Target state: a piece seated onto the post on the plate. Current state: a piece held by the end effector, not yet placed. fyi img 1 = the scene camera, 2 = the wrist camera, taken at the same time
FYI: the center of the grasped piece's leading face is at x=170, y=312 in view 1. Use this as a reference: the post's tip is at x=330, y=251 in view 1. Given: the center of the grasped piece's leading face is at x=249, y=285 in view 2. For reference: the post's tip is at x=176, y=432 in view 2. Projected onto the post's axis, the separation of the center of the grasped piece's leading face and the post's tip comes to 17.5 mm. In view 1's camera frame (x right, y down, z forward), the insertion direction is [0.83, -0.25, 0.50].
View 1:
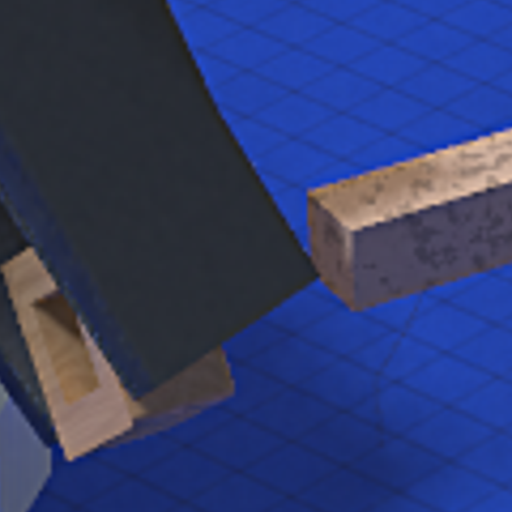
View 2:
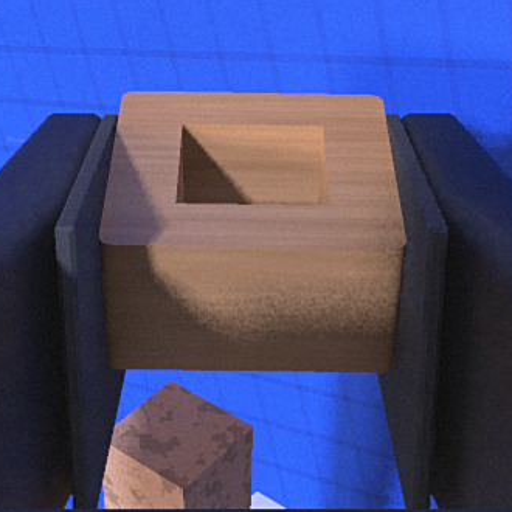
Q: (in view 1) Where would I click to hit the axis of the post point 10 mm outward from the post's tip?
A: x=249, y=276

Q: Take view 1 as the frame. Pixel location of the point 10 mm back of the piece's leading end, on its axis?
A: x=87, y=338

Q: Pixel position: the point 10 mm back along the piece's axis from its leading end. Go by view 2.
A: x=252, y=189

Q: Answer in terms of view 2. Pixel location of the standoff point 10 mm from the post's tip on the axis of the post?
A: x=174, y=353

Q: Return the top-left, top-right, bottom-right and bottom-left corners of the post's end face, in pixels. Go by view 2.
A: x=99, y=438, x=170, y=380, x=253, y=426, x=183, y=489

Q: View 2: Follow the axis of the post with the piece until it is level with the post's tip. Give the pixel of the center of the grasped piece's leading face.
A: x=246, y=428

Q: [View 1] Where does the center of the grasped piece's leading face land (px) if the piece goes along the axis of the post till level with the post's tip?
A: x=311, y=268

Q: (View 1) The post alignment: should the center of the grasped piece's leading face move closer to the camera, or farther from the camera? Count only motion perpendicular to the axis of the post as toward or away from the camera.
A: Closer

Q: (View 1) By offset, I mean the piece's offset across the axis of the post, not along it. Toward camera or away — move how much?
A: 6.6 mm toward the camera.

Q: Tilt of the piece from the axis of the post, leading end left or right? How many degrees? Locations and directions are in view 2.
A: 0°
